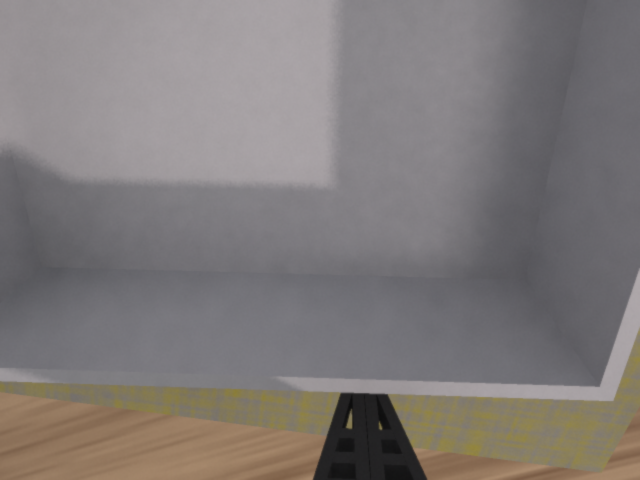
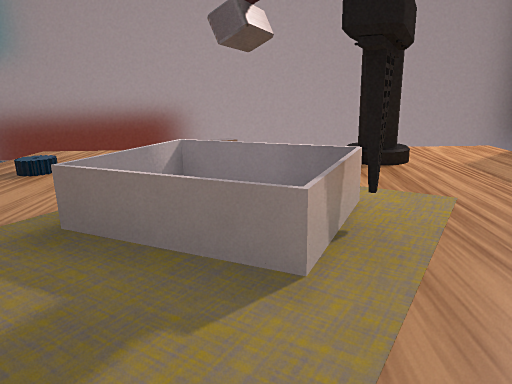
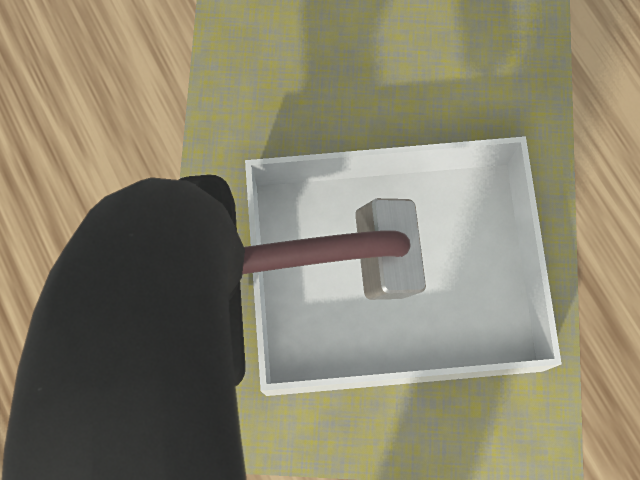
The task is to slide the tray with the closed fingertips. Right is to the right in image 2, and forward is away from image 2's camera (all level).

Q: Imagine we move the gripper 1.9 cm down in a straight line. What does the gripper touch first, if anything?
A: Nothing
